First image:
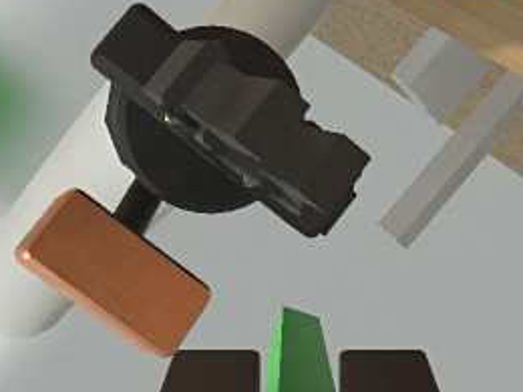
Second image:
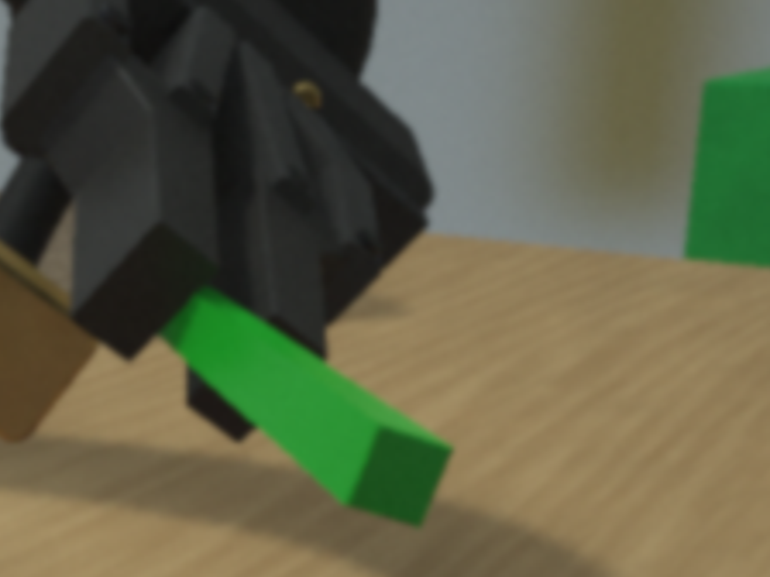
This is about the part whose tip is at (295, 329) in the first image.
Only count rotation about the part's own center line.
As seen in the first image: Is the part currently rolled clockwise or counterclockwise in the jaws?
clockwise

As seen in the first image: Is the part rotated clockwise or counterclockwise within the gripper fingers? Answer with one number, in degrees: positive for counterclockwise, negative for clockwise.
-18

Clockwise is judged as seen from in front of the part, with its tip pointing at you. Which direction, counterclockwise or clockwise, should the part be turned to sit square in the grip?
clockwise

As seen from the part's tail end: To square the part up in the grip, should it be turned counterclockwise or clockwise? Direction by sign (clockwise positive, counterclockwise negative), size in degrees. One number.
-18
